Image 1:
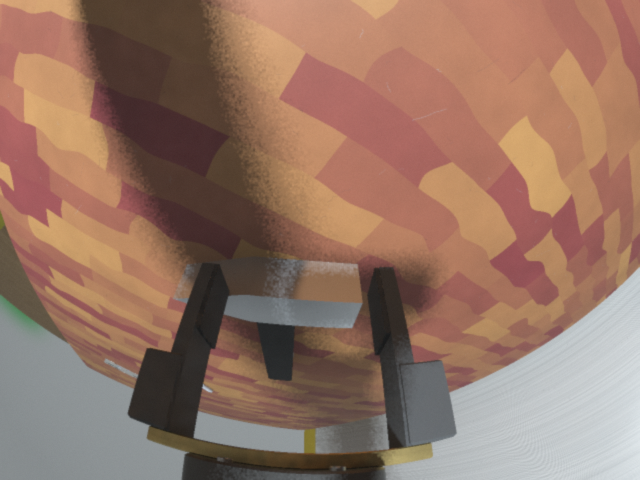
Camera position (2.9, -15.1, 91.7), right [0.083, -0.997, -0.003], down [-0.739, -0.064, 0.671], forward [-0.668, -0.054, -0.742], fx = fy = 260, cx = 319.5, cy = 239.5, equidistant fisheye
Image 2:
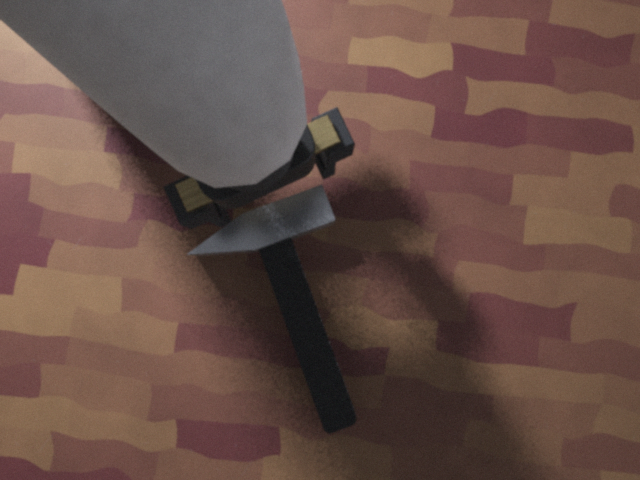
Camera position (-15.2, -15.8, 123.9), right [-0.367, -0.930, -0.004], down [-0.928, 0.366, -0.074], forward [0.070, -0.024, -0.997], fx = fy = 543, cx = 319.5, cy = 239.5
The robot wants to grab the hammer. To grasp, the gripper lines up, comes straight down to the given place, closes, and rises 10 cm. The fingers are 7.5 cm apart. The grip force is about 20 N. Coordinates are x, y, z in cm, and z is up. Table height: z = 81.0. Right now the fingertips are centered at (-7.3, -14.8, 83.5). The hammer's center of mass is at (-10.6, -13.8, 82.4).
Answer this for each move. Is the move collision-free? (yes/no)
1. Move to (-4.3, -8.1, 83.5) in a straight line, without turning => yes
